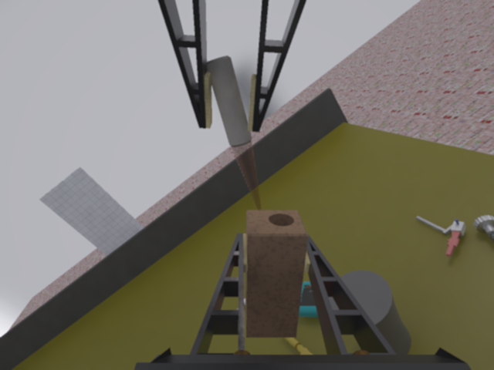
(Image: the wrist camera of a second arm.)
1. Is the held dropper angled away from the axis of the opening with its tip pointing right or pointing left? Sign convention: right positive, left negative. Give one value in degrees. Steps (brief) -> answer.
Tip at (259, 208)
50 mm back along its center line: (231, 107)
If it were straight, that would be at (262, 103)
The difference has a component of 31.5 px left
At about 2.36 px/mm, that's 31.5 / 2.36 = 13.3 mm
Its back end leans asin(13.3 / 50) = 15° that way, so its tip points right
Answer: 15

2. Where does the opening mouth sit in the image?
(281, 219)

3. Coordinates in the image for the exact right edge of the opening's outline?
(294, 220)

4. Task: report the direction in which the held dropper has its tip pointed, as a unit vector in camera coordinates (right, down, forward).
[0.27, 0.89, 0.38]

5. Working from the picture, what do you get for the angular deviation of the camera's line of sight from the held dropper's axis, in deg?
63

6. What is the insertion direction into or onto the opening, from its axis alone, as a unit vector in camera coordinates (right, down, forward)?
[0.00, 0.91, 0.41]

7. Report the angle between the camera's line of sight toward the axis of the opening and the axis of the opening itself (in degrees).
61

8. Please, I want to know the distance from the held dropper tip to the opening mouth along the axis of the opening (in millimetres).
6.8

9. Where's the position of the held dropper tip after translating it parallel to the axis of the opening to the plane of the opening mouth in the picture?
(259, 220)
